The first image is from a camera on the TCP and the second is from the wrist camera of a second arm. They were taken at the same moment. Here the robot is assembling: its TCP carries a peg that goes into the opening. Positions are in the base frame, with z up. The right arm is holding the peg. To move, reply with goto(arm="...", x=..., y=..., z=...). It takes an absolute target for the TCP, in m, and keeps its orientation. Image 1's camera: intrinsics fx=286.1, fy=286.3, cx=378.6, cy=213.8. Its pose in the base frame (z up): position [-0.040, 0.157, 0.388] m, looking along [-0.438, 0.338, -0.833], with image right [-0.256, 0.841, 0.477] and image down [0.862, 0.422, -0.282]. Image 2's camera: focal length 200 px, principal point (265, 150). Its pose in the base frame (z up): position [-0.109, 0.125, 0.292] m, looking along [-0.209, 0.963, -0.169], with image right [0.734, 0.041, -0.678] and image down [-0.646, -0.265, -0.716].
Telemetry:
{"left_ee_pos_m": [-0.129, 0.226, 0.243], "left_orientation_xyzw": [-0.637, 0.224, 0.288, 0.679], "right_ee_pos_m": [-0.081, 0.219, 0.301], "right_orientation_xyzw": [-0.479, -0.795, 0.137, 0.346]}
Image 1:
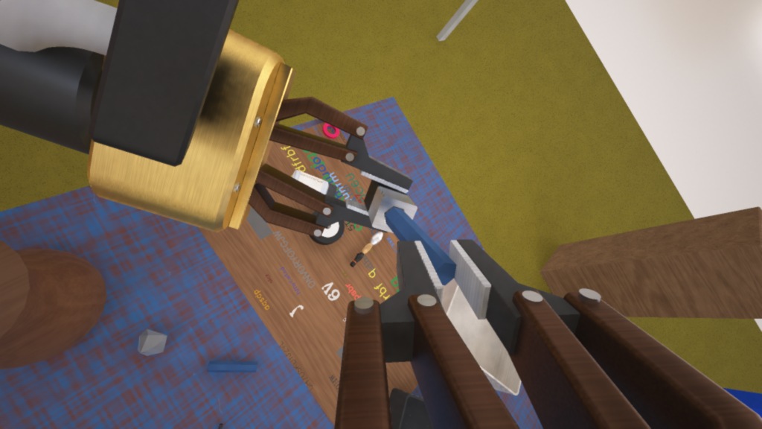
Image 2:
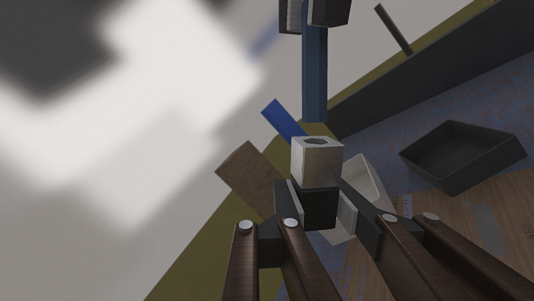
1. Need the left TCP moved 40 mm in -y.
goto(arm="left", x=-0.129, y=0.186, z=0.243)
